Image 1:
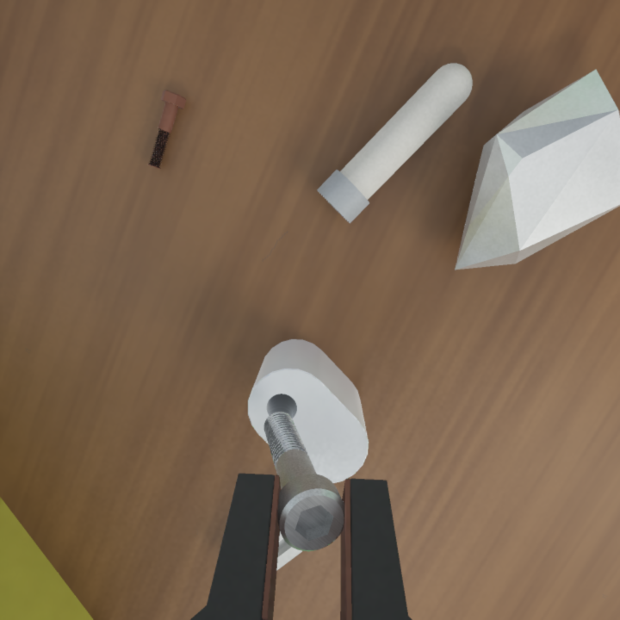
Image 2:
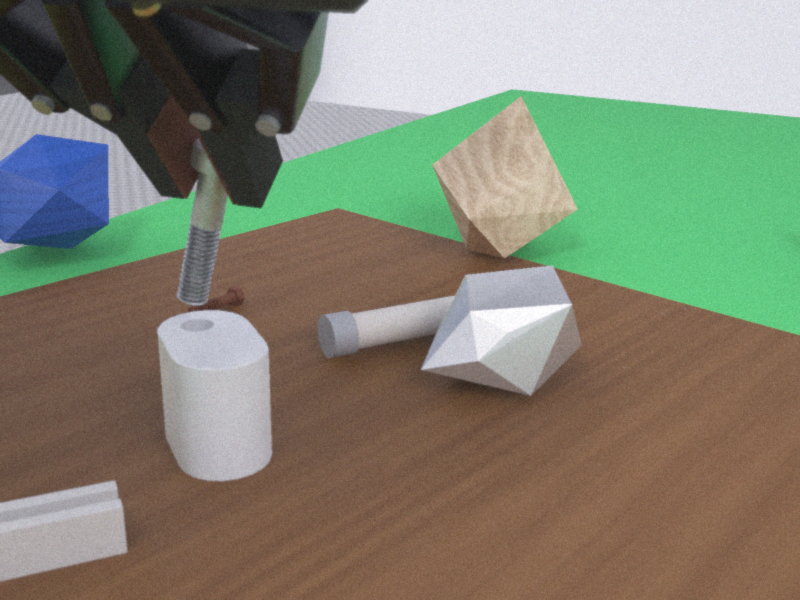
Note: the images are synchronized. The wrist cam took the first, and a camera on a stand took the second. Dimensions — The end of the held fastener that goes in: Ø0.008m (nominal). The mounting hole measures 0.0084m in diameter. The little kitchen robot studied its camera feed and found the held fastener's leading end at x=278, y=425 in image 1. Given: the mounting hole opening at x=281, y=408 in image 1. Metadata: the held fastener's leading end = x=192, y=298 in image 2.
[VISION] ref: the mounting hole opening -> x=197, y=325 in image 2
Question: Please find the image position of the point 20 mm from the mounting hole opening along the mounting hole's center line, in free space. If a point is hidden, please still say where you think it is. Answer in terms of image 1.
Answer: x=274, y=442

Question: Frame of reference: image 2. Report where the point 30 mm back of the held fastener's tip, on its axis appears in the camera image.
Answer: x=212, y=189

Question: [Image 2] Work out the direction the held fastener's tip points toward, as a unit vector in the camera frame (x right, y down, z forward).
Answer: [-0.26, 0.88, 0.40]

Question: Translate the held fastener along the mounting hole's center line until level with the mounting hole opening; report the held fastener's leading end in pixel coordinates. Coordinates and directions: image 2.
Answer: x=193, y=326

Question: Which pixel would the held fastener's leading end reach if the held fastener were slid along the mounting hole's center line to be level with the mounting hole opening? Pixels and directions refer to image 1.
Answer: x=281, y=412

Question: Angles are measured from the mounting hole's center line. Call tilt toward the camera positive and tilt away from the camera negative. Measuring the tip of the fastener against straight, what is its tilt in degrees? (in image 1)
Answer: -4°

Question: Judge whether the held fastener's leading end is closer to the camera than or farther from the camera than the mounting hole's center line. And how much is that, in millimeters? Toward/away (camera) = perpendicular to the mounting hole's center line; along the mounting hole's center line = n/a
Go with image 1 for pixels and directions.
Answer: farther, 1.4 mm

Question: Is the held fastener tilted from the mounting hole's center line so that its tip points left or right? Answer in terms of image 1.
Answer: left

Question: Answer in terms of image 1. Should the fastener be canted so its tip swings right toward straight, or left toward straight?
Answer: Right

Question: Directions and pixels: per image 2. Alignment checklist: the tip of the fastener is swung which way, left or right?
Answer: left

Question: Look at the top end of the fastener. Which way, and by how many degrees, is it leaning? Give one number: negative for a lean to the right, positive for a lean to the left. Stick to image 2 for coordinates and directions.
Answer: -12°
